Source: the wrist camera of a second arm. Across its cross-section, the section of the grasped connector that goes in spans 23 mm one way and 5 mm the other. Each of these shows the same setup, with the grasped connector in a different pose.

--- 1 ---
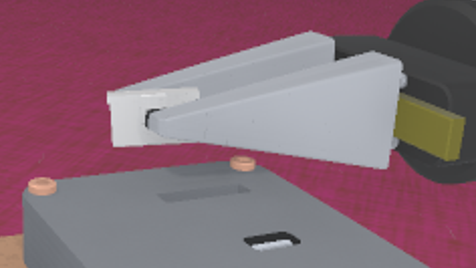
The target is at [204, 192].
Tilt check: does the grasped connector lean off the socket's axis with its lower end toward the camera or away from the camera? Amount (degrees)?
Toward, 2 deg
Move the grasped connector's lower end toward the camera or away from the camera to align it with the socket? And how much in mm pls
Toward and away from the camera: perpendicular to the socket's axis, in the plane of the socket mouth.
Toward, 28.1 mm
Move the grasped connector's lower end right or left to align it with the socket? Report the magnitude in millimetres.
Right, 13.6 mm
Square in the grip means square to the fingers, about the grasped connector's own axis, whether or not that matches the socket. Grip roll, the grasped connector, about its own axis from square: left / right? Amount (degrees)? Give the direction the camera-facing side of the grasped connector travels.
Left, 24 deg
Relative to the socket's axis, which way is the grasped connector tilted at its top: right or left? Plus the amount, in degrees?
Left, 6 deg
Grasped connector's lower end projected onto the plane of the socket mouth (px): [154, 152]
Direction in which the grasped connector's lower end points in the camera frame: [0.07, 0.94, 0.34]

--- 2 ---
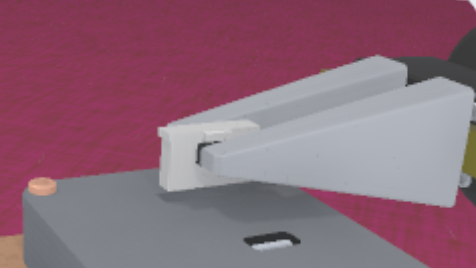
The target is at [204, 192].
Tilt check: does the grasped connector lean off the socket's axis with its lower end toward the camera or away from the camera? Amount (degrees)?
0 deg
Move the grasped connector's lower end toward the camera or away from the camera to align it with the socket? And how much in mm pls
0.0 mm
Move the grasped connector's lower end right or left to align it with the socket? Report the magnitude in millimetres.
0.0 mm
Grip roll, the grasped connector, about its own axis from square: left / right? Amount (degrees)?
0 deg
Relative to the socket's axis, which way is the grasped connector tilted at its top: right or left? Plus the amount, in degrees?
0 deg
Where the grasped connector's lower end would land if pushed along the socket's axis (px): [204, 192]
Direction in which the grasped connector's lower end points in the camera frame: [-0.03, 0.92, 0.39]

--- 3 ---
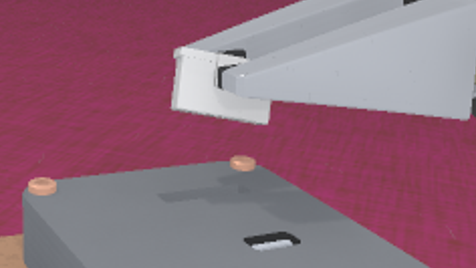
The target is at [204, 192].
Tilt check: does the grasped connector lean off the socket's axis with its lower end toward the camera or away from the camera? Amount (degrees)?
Toward, 21 deg
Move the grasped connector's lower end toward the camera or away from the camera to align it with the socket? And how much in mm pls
Toward, 1.5 mm
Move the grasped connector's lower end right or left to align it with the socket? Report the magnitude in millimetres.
Left, 2.0 mm
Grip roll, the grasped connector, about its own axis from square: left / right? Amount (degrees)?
Left, 18 deg
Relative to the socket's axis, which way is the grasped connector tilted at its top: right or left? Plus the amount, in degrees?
Right, 2 deg
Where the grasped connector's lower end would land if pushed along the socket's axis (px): [213, 191]
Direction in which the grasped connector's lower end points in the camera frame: [-0.13, 0.99, 0.04]

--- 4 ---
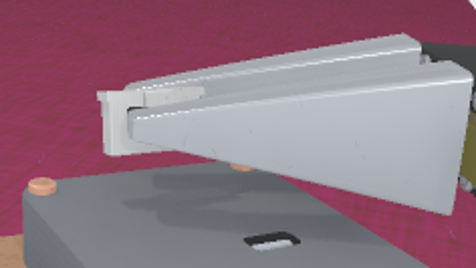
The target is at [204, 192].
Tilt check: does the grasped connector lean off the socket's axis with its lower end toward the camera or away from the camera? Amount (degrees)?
Toward, 10 deg
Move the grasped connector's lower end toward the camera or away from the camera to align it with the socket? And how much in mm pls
Away, 4.2 mm
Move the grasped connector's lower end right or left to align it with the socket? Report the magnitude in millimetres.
Right, 12.8 mm
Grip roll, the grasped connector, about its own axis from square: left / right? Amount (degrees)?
Right, 24 deg
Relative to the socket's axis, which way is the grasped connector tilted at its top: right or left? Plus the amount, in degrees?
Left, 5 deg
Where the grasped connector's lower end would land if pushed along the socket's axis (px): [150, 195]
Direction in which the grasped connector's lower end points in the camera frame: [0.04, 0.97, 0.22]

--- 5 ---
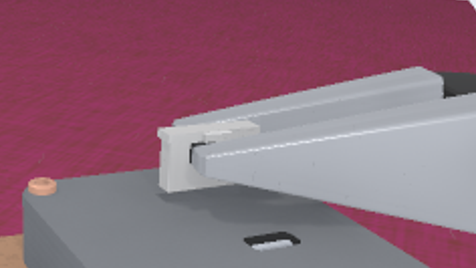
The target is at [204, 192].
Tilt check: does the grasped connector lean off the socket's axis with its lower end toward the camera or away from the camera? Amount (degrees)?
0 deg
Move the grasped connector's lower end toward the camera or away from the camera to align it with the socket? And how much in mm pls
Away, 0.3 mm
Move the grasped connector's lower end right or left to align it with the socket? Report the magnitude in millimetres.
0.0 mm
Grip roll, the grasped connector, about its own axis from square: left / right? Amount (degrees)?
Right, 14 deg
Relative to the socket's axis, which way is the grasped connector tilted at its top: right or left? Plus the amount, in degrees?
0 deg
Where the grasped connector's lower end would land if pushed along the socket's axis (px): [204, 193]
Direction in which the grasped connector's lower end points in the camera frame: [-0.03, 0.92, 0.39]
